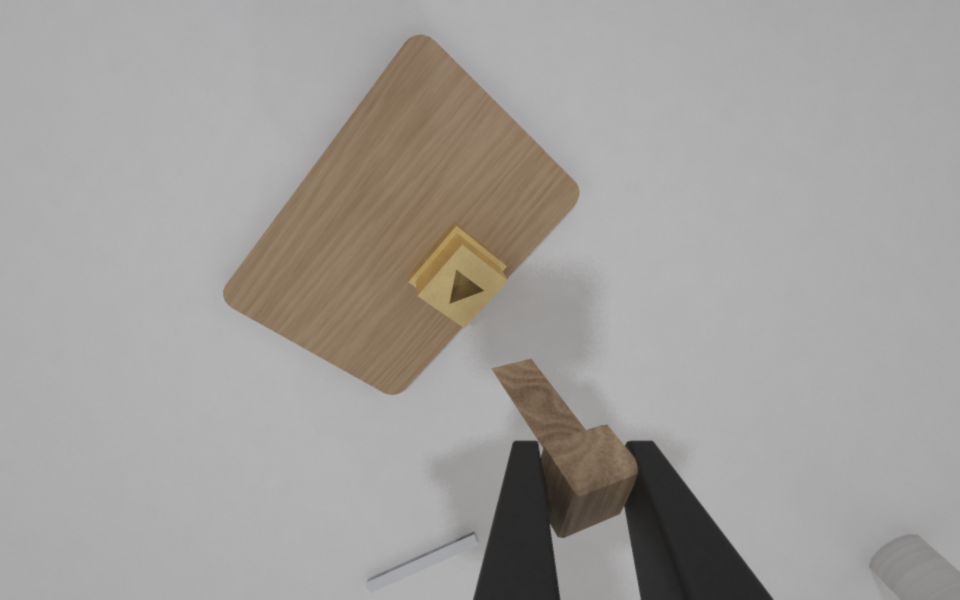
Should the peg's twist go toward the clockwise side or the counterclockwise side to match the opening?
clockwise
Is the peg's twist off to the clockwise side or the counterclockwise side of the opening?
counterclockwise
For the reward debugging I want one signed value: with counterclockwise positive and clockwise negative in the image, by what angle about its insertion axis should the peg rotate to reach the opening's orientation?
-39.3°
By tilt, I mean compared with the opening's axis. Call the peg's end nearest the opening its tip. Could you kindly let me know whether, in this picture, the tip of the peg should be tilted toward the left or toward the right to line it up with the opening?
The tip should be tilted toward the right.
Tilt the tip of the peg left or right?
Right
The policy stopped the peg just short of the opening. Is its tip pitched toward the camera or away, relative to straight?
Its tip is pitched toward the camera.
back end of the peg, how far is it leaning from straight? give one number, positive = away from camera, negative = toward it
+13.5°
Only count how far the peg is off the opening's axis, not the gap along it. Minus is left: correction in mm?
-4.2 mm
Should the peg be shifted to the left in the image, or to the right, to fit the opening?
It should be shifted to the left.
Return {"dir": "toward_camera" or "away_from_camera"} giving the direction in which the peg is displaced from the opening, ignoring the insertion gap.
{"dir": "away_from_camera"}
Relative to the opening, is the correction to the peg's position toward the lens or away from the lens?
Toward the lens
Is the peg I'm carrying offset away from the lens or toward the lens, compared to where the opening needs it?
It's offset away from the lens.
